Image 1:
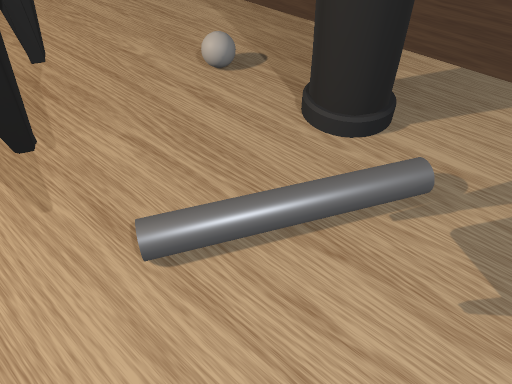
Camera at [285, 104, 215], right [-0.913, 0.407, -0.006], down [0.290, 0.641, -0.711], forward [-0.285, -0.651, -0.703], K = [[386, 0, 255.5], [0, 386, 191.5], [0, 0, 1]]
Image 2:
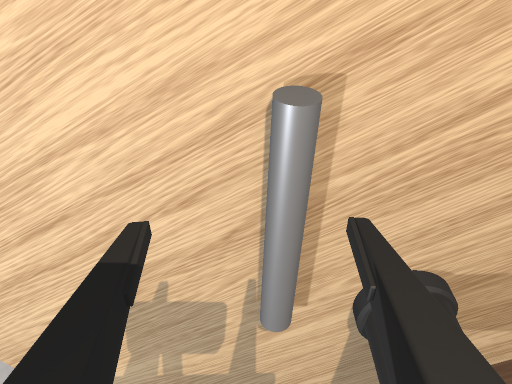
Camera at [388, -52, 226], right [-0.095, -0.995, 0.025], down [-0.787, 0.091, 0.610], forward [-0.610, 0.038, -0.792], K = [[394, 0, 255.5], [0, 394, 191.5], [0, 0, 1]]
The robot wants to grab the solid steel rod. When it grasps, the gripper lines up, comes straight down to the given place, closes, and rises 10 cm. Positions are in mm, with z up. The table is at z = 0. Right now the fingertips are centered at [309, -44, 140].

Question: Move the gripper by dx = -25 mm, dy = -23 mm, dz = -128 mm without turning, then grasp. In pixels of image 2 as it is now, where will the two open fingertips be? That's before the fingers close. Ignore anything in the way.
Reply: [241, 107] and [339, 105]

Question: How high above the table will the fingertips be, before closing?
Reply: 12 mm

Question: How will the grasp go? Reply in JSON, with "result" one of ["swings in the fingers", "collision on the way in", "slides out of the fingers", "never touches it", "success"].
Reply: {"result": "swings in the fingers"}

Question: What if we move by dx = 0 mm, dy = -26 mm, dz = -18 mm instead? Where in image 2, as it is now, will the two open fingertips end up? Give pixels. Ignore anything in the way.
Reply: [239, 183] and [415, 180]

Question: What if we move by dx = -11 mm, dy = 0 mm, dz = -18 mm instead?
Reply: [168, 215] and [334, 212]

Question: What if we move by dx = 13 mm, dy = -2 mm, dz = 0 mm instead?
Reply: [145, 192] and [355, 188]

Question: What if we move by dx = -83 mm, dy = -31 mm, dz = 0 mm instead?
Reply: [275, 365] and [412, 362]

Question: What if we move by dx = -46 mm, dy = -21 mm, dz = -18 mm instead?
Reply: [240, 275] and [384, 272]

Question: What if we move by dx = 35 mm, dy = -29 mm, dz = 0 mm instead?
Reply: [234, 106] and [477, 103]

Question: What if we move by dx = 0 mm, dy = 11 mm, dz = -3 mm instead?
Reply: [117, 222] and [308, 219]
